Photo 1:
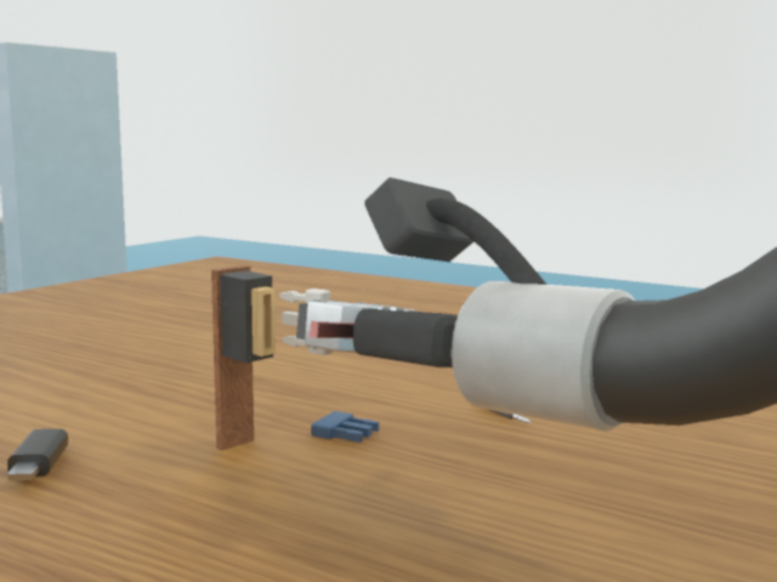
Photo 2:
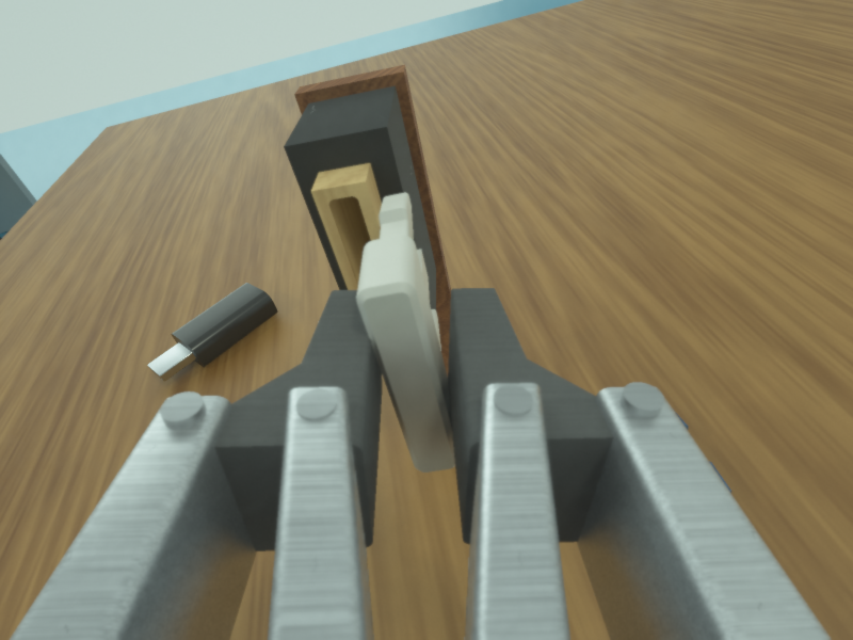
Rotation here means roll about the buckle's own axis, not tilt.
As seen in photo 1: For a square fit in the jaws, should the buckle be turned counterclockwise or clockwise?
Clockwise
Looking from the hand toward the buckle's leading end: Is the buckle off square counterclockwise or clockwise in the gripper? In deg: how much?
11° counterclockwise
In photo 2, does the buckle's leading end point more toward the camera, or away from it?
Away
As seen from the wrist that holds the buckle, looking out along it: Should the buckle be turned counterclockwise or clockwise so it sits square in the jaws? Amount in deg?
11° clockwise
